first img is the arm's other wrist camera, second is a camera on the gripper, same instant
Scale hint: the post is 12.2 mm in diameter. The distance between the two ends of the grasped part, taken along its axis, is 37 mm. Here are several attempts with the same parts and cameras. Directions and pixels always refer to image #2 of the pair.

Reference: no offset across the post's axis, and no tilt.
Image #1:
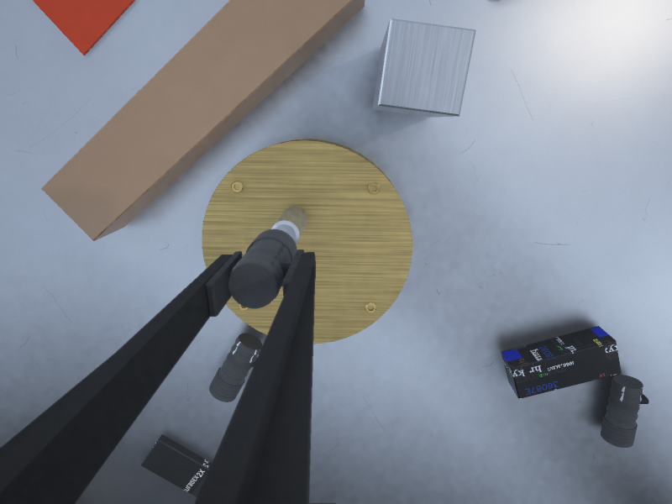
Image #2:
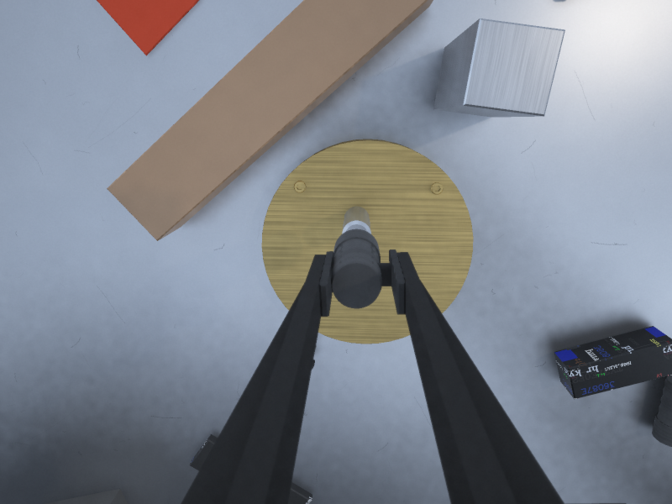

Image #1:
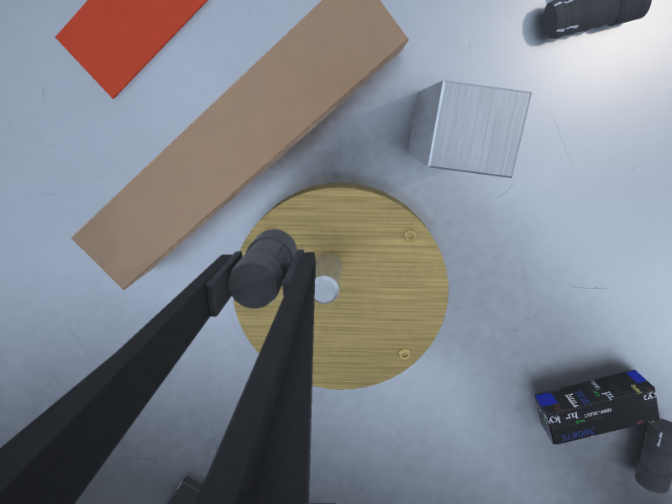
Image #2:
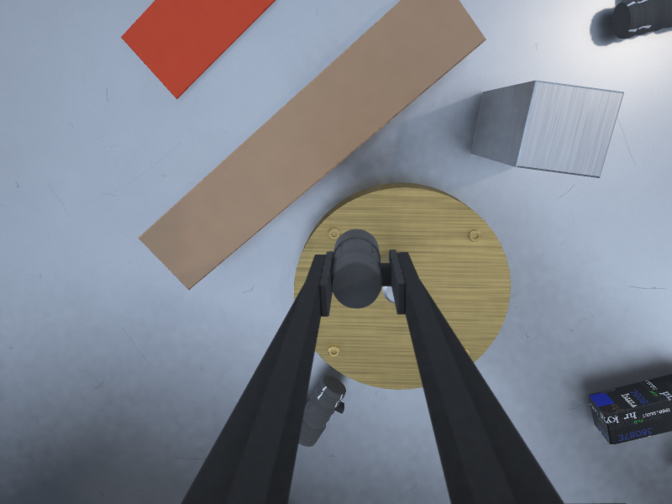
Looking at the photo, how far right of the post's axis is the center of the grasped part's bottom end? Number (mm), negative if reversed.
-13.7
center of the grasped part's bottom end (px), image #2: (356, 250)
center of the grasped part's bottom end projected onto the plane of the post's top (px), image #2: (356, 242)

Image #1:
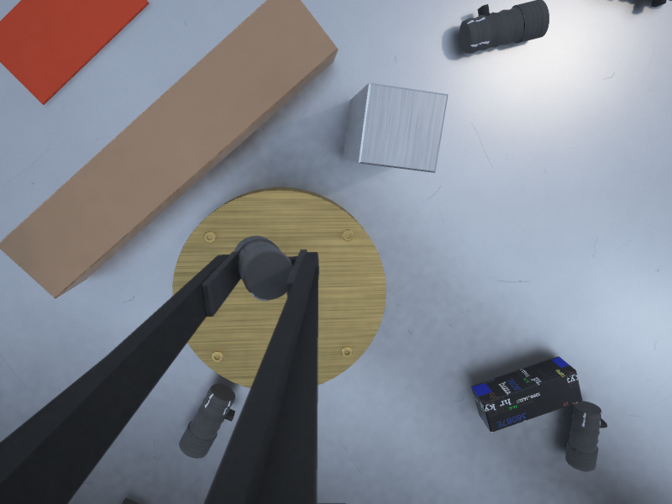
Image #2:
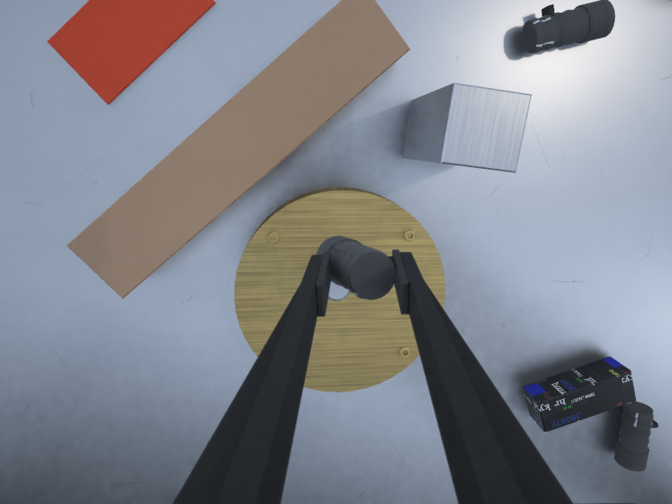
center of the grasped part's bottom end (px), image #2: (337, 257)
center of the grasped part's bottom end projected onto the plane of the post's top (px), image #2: (334, 247)

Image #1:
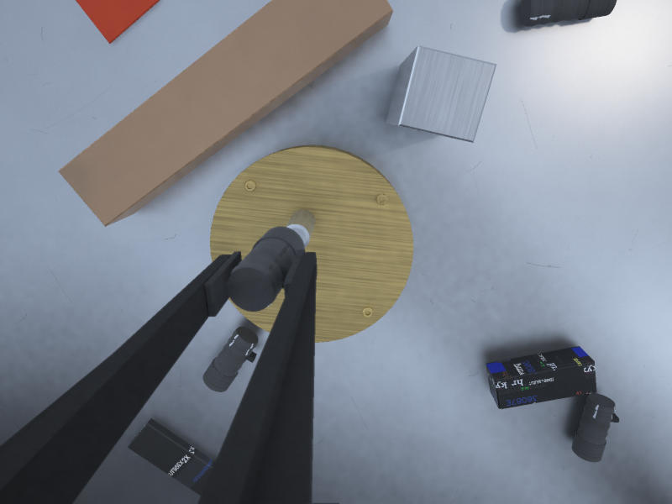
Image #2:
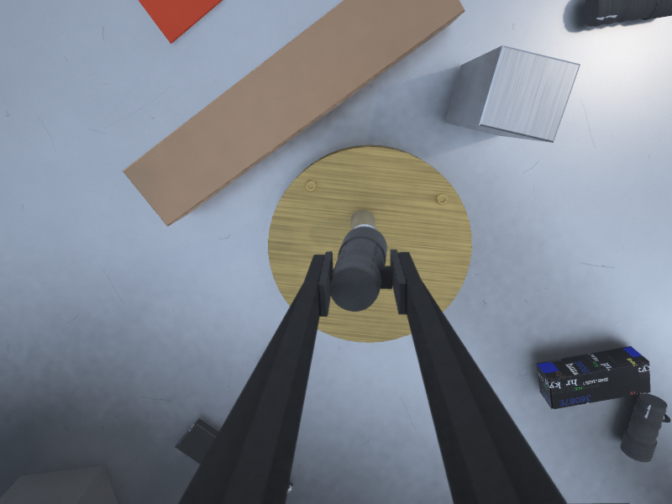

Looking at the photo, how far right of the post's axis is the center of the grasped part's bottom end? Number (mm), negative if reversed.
-0.8
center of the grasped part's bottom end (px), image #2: (364, 247)
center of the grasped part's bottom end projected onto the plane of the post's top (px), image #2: (362, 228)

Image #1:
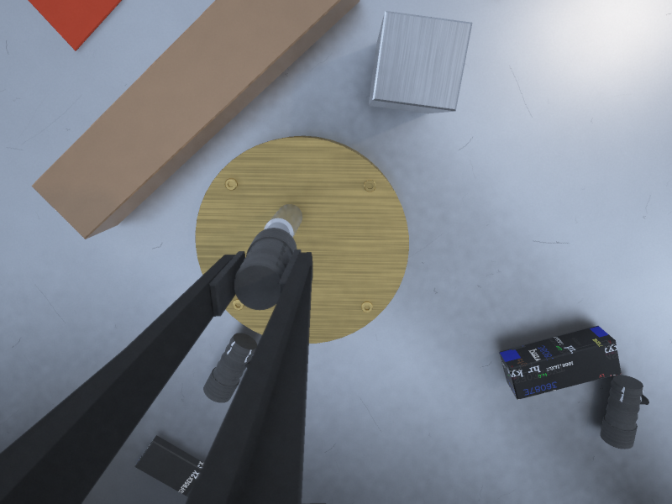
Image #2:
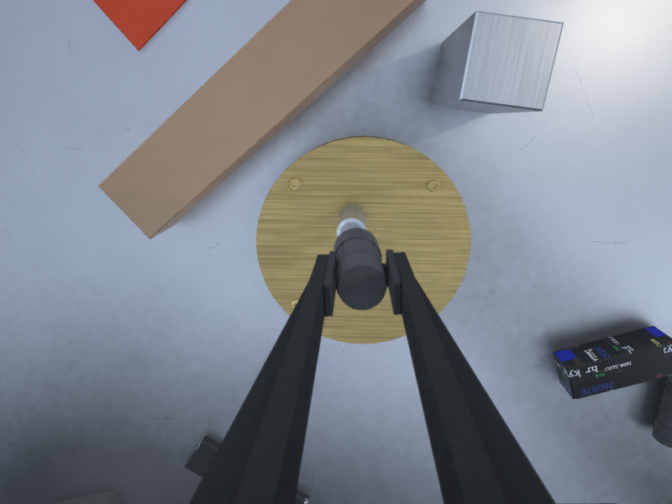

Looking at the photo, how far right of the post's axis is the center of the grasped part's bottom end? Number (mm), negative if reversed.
1.9
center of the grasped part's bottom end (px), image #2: (356, 249)
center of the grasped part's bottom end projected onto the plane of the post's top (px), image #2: (356, 236)
